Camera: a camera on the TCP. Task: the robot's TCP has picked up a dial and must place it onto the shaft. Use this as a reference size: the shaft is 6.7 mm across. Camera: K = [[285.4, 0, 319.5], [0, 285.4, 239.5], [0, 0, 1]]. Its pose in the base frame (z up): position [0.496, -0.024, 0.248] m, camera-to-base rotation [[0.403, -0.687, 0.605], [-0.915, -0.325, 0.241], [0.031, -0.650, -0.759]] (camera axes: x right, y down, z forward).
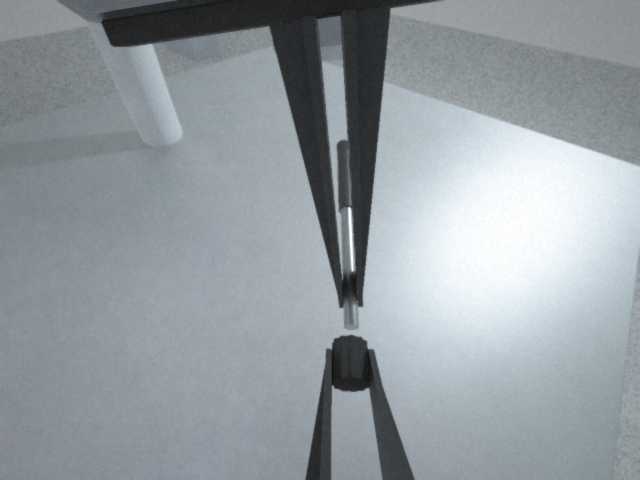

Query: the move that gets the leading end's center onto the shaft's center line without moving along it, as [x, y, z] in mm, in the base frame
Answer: [0.5, -1.1, -1.1]

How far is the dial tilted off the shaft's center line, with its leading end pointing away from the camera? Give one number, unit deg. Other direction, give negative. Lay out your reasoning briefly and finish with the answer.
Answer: If it were straight, the dial would be seen about 74° from end-on
It's seen about 63° from end-on
Its back end leans 74 - 63 = 11° closer to the camera, so its leading end points farther from the camera
Answer: +11

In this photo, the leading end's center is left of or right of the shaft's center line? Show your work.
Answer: Leading end at (349, 343), shaft at (351, 327)
Gap along the axis ≈ 7.3 mm
Pushed straight on, it lands at (349, 326)
Its miss has a component of 2.5 px left
Scale that way ≈ 2.32 px/mm
Offset = 2.5 / 2.32 = 1.1 mm
Answer: left

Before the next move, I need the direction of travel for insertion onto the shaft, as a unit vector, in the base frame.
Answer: [0.92, 0.39, 0.07]

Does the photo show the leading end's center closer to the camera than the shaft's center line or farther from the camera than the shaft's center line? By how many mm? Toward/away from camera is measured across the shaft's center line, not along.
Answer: 1.2 mm closer
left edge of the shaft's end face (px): (343, 327)
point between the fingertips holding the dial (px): (349, 355)
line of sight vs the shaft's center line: 71°
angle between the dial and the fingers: 25°
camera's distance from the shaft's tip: 13.1 cm
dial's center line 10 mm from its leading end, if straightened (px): (350, 369)
